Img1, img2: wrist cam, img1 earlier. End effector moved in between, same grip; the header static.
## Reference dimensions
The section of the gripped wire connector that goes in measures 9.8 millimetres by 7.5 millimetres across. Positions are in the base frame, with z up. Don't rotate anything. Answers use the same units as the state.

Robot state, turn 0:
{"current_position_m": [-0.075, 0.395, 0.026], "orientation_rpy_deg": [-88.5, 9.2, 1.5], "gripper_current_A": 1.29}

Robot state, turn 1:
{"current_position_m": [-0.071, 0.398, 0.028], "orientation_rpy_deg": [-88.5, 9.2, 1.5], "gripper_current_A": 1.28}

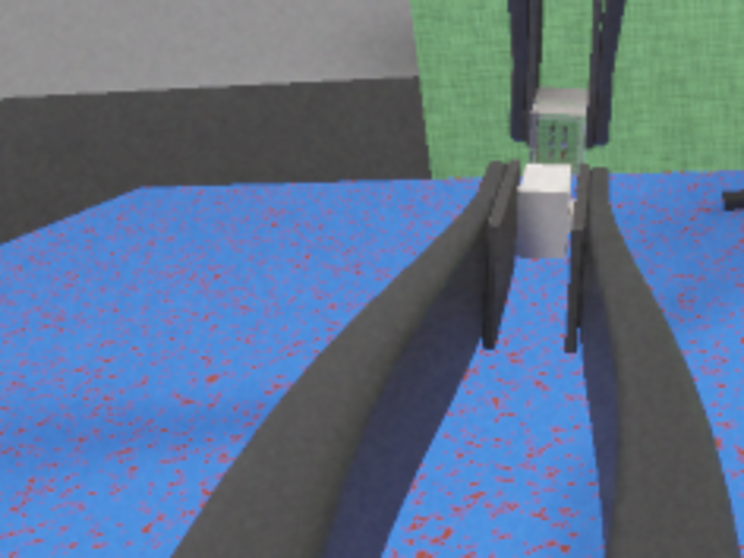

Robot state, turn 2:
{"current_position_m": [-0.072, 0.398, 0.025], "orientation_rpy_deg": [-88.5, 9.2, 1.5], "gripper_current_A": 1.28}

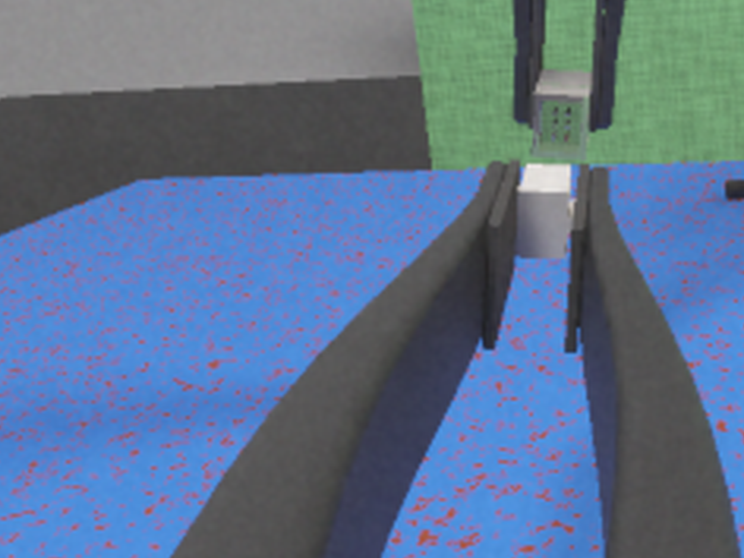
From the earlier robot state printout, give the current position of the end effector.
[-0.072, 0.398, 0.025]

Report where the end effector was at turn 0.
[-0.075, 0.395, 0.026]
